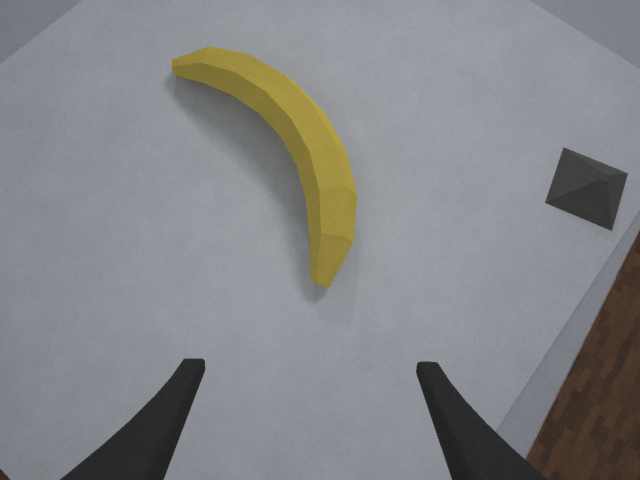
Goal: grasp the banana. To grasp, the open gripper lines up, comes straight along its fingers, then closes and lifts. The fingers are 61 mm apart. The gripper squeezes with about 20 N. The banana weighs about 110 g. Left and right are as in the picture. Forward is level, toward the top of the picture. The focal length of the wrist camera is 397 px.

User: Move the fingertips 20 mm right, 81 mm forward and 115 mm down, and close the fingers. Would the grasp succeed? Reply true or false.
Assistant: true

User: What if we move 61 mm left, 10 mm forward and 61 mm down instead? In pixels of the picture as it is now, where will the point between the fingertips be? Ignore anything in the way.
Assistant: (172, 337)

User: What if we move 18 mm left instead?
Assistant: (248, 366)
